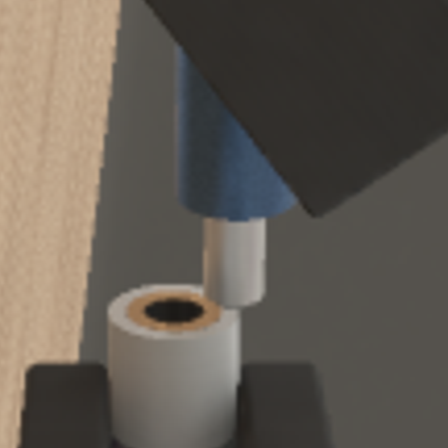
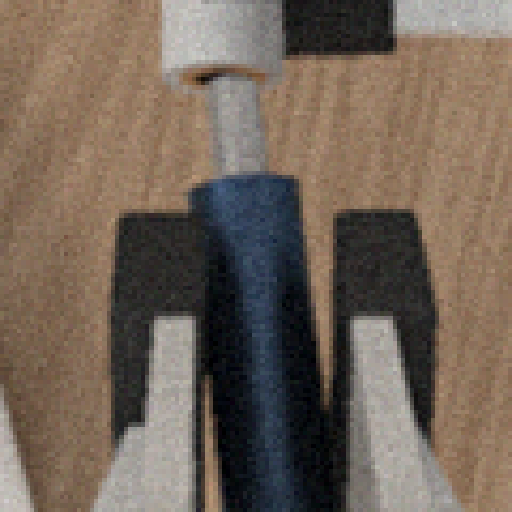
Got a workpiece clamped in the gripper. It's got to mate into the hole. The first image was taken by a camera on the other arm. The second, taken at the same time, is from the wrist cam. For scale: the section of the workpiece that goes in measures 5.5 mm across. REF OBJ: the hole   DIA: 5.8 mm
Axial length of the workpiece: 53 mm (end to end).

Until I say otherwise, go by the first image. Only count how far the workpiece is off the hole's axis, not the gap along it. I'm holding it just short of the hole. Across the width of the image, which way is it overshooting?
To the right.
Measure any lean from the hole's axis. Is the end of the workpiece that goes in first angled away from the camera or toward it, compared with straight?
away
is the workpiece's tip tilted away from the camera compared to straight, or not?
yes
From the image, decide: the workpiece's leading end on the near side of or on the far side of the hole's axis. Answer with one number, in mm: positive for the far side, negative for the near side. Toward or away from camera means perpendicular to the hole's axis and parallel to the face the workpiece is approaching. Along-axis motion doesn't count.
-1.1
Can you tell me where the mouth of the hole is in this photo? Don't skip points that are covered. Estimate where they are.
(173,311)
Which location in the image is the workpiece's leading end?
(232,299)
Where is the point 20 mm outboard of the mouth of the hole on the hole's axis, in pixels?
(176,104)
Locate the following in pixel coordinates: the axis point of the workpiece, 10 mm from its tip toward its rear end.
(235,201)
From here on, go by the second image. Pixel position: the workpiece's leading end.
(230,80)
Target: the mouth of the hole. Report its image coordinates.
(222,78)
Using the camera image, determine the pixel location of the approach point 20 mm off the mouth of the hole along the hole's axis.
(224,272)
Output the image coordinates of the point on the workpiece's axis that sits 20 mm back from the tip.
(253,279)
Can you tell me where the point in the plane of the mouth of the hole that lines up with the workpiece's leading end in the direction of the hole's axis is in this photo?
(230,62)
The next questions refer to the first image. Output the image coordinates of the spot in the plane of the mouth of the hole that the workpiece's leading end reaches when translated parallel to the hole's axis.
(232,317)
